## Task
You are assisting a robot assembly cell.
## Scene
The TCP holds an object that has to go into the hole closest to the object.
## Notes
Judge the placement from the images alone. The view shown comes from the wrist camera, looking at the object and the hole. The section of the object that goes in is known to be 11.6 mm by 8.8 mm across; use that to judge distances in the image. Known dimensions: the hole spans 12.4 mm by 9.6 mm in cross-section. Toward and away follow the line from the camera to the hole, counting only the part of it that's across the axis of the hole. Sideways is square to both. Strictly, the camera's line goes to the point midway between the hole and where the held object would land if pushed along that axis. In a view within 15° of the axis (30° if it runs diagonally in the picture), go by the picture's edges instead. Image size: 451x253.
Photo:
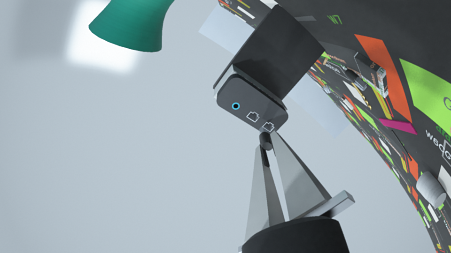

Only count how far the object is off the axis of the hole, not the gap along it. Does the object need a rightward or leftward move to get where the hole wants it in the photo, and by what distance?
Rightward, 6.0 mm

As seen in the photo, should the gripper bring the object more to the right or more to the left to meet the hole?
It should bring it more to the right.

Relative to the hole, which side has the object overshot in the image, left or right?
Left

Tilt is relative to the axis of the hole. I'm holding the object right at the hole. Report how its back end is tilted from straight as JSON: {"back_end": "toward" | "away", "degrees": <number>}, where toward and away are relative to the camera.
{"back_end": "toward", "degrees": 6.1}

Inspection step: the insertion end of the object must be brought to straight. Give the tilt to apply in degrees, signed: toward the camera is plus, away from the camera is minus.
6.1°

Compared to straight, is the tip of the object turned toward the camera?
No

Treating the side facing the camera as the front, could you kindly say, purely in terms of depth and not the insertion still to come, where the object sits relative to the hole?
In front of it

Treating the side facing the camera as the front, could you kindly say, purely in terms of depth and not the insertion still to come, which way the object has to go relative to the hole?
Toward the back
